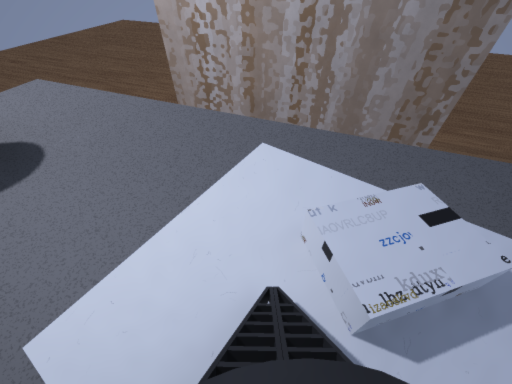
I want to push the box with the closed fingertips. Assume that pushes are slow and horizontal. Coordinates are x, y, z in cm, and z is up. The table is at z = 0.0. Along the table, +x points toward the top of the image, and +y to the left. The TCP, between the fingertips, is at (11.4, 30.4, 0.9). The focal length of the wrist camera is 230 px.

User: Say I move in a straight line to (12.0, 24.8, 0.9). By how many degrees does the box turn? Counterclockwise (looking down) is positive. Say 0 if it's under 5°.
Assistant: 16

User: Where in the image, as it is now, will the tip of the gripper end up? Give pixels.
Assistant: (366, 282)

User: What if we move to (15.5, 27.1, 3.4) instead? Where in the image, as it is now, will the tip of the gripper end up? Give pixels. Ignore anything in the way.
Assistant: (324, 209)

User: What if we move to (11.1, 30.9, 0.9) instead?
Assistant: (263, 299)
